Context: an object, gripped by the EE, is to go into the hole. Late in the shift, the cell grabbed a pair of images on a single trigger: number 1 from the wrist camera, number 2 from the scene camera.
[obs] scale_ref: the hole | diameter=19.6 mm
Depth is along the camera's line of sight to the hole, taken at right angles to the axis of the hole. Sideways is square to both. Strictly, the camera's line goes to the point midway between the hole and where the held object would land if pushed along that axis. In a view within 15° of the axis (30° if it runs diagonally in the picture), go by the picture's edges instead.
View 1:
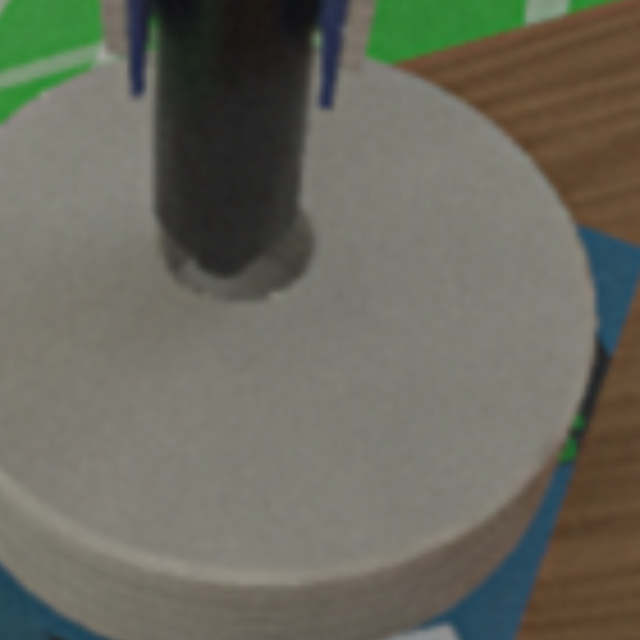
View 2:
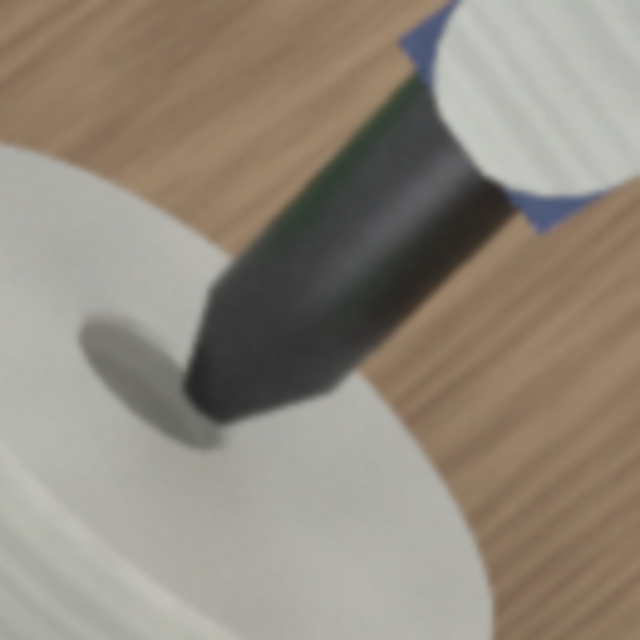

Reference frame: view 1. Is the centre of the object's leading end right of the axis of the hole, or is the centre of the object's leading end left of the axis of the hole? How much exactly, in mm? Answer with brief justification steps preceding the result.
Tip at (223, 256), hole at (238, 234)
Gap along the axis ≈ 2.7 mm
Pushed straight in, it lands at (222, 269)
Its miss has a component of 14.0 px left
Scale that way ≈ 8.01 px/mm
Offset = 14.0 / 8.01 = 1.7 mm
Answer: 1.7 mm left

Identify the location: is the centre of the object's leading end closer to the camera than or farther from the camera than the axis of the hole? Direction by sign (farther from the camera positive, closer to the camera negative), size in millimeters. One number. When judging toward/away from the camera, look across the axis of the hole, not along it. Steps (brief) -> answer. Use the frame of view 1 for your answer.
View 1: tip at (223, 256), hole at (238, 234)
View 2: tip at (206, 403), hole at (155, 379)
Let g be the gap along the axis, d the offset away from view 1's camera, and s the offset to the right in view 1
s ≈ -1.7 mm
In view 1 it looks -2.8 mm out along the axis: 0.64 g + 0.77 d + 0.01 s = -2.8
In view 2 it looks 1.7 mm out along the axis: 0.92 g + 0.02 d + 0.38 s = 1.7
Solving: g = 2.7 mm, d = -5.8 mm
Answer: -5.8
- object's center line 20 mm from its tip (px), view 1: (229, 144)
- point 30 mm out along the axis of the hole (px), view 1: (250, 63)
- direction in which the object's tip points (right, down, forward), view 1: [-0.11, 0.69, 0.72]
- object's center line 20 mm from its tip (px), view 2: (340, 268)
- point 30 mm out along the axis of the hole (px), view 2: (353, 174)
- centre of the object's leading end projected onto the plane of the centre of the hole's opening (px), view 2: (190, 420)
